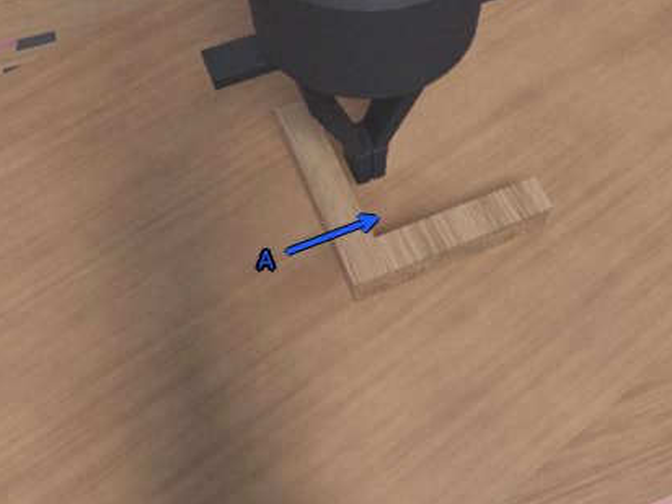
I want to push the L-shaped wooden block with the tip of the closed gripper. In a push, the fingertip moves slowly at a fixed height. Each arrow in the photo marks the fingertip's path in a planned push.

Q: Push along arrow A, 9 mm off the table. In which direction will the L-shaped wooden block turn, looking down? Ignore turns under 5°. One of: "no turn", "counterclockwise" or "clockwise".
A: no turn
